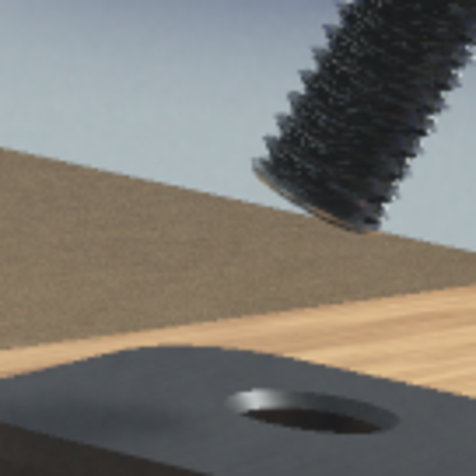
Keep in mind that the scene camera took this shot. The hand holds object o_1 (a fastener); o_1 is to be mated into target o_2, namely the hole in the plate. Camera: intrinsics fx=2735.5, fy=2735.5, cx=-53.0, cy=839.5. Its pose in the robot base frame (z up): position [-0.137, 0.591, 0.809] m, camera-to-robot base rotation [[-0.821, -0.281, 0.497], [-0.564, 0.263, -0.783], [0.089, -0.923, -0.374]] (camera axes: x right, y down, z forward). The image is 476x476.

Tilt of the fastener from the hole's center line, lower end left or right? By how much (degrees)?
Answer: left, 21°
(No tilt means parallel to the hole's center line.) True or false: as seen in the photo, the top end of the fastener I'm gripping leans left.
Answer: False
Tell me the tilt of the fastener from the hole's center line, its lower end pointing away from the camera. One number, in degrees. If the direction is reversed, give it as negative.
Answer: +2
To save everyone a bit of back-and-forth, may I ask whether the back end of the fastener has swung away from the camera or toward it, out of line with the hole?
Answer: Toward
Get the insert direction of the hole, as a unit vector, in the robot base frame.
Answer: [0.00, 0.00, -1.00]
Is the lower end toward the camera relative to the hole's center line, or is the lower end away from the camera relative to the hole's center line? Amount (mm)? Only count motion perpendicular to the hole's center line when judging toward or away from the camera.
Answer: Unclear from this view: probably between 6 mm toward and 4 mm away. I'd look again from closer, or from another side.
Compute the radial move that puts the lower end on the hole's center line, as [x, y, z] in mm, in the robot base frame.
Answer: [-2.4, -3.9, 0.0]
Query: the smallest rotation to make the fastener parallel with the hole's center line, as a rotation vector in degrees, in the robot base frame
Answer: [-7, 20, 0]
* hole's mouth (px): (313, 411)
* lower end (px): (313, 201)
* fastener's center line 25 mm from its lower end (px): (408, 27)
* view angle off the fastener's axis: 80°
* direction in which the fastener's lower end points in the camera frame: [-0.43, 0.80, 0.42]
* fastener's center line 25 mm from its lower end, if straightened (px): (340, 5)
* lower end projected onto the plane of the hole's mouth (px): (284, 411)
